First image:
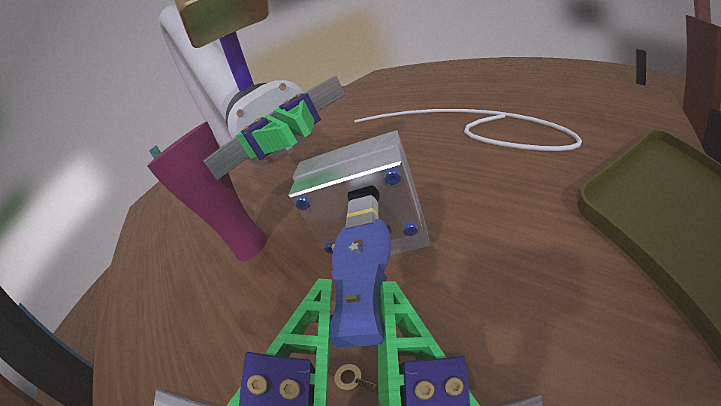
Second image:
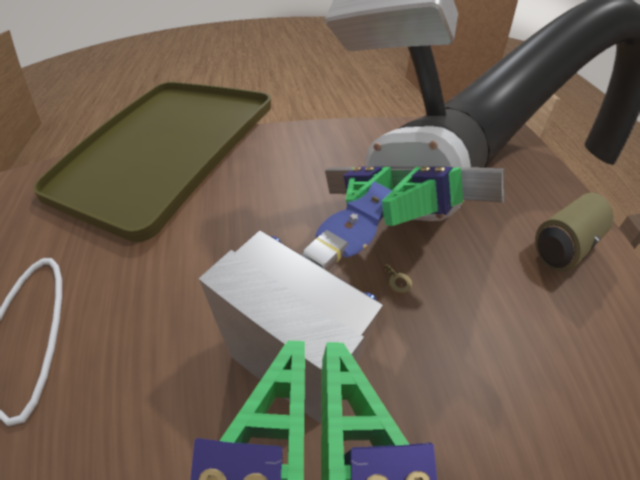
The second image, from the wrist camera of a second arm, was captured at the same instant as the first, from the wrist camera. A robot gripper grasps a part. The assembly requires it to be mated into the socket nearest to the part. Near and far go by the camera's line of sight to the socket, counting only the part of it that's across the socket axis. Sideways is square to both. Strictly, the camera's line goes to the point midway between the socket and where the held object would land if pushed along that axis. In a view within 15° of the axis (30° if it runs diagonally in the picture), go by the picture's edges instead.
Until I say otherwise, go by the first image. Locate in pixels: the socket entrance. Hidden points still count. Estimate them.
(363, 196)

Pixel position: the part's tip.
(363, 203)

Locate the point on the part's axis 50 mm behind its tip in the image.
(357, 312)

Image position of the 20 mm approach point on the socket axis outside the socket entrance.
(361, 227)

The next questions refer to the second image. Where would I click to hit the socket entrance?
(303, 273)

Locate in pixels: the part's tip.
(311, 264)

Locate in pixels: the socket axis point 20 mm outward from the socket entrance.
(333, 242)

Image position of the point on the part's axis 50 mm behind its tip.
(376, 204)

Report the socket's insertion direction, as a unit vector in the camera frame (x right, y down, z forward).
[-0.58, 0.59, -0.56]

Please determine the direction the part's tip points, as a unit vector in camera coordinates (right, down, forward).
[-0.60, 0.53, -0.60]

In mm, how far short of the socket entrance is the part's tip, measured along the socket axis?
5.3 mm

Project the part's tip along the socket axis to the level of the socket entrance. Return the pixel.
(303, 273)

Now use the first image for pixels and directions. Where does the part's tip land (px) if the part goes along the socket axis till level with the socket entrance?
(363, 195)

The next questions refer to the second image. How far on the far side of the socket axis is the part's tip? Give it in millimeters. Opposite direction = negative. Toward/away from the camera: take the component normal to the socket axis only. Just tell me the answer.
-0.2

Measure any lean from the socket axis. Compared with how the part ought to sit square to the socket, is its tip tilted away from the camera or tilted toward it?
Toward it

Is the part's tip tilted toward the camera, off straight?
Yes.

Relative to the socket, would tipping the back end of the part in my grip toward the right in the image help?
No

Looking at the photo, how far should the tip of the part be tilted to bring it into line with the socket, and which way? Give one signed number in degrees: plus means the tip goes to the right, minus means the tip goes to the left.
3°

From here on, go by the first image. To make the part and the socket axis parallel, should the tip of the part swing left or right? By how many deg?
0 degrees

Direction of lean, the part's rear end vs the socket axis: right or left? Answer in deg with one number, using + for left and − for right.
0

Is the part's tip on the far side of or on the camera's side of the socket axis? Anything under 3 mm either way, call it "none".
none
